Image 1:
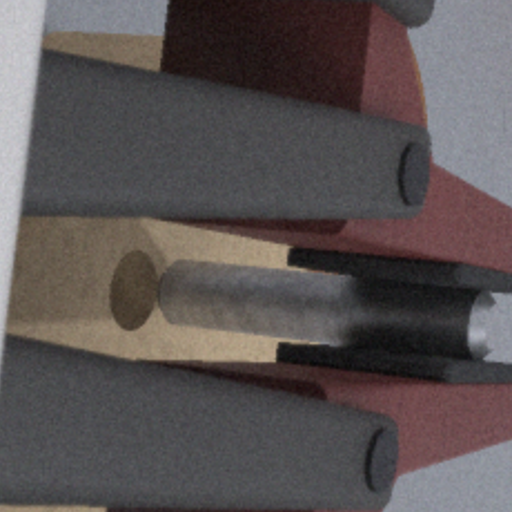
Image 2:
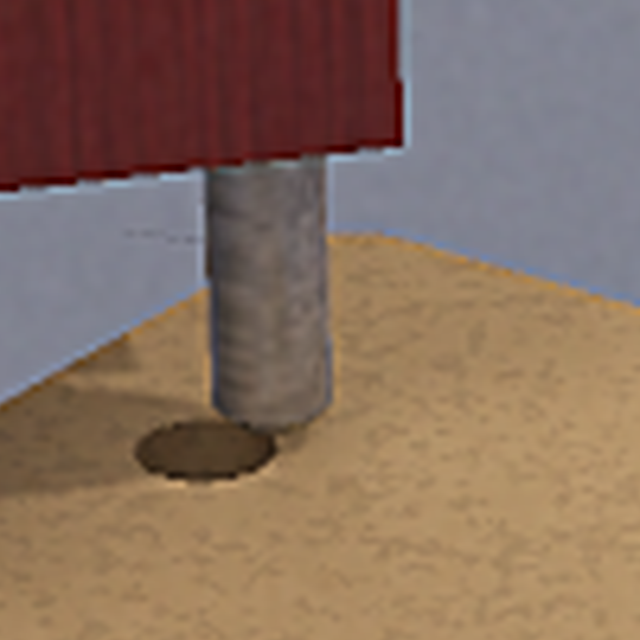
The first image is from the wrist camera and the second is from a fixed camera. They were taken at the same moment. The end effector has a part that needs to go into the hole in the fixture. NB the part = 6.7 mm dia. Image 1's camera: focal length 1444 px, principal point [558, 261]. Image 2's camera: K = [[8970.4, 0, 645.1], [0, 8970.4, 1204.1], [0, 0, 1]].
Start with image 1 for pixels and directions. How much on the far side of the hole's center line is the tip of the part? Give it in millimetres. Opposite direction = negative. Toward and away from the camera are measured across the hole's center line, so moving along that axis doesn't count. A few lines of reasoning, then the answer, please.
Image 1: leading end at [169, 291], hole at [134, 290]
Image 2: leading end at [273, 418], hole at [205, 450]
Let g be the gap along the axis, d the offset away from image 1's camera, and s the offset downward in image 1
s ≈ -0.3 mm
In image 1 it looks 3.3 mm out along the axis: 0.83 g + 0.56 d = 3.3
In image 2 it looks 3.8 mm across the axis (right is positive): 0.99 d + 0.13 s = 3.8
Solving: g = 1.4 mm, d = 3.9 mm
Answer: 3.9
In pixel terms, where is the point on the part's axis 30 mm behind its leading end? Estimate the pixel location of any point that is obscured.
[444, 321]
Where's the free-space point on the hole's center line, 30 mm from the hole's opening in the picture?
[414, 321]
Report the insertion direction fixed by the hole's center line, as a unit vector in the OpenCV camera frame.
[-0.95, -0.09, 0.31]
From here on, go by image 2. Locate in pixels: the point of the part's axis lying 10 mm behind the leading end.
[266, 251]
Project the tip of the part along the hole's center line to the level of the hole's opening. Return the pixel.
[274, 441]
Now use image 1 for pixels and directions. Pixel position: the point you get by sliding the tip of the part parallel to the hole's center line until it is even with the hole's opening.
[156, 289]
